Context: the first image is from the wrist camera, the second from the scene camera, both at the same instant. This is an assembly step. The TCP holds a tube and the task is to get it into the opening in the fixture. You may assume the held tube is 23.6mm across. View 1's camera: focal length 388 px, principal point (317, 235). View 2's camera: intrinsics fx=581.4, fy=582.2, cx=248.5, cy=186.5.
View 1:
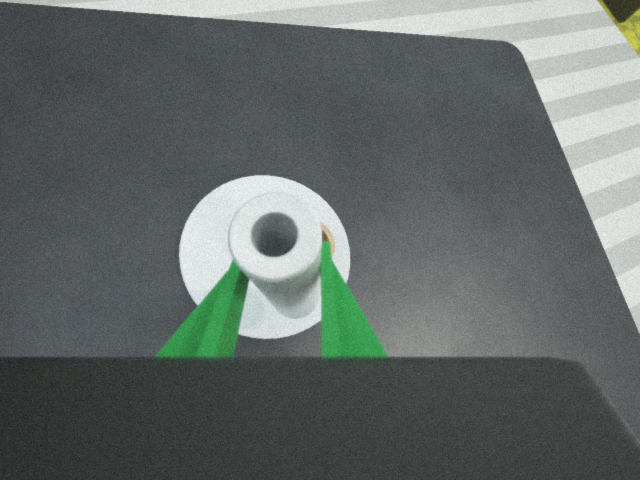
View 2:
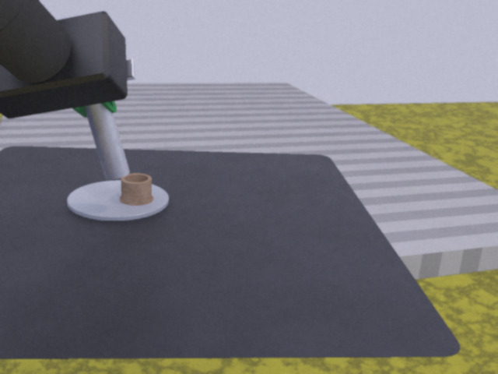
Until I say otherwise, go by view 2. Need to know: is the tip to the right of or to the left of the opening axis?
Left

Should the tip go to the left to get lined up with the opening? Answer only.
No

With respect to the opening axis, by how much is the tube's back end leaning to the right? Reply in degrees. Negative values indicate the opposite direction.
-14.0

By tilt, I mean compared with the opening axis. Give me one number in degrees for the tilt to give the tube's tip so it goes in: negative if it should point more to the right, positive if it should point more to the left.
+14.0°

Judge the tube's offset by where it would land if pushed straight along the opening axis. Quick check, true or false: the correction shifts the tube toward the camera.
False
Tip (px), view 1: (295, 294)
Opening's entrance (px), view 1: (308, 243)
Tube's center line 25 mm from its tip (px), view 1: (292, 285)
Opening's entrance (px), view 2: (136, 178)
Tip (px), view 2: (117, 174)
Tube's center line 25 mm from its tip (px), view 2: (110, 150)
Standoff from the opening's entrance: 14 mm
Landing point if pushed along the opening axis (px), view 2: (117, 188)
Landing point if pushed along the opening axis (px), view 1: (290, 300)

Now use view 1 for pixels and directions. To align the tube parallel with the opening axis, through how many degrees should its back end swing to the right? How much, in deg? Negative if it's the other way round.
13.5

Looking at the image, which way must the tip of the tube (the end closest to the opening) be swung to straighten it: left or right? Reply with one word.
left
